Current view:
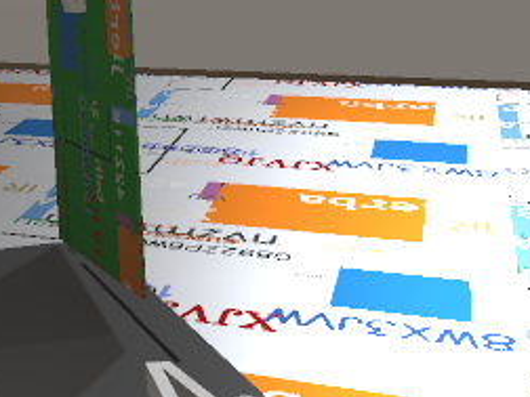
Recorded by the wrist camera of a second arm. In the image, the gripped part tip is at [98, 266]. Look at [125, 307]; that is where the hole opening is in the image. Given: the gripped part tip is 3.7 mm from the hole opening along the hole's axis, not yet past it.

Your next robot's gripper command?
Tilt the gripped part's tail end 5° nearer to the camera, pivoting on its leading end. Shift the gripped part 5.5 mm to the right and 14.2 mm nearer to the camera. Then slide it straight in.
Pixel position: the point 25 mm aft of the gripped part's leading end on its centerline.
[92, 155]
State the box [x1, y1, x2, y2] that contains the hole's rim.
[81, 265, 179, 360]
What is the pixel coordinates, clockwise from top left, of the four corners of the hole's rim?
[81, 265], [86, 265], [179, 359], [173, 360]
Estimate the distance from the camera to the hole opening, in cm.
25.2 cm
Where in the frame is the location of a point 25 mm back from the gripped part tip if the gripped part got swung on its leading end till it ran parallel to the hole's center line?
[95, 158]
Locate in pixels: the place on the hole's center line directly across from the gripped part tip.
[124, 290]
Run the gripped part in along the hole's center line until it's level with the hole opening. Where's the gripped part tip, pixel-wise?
[98, 282]
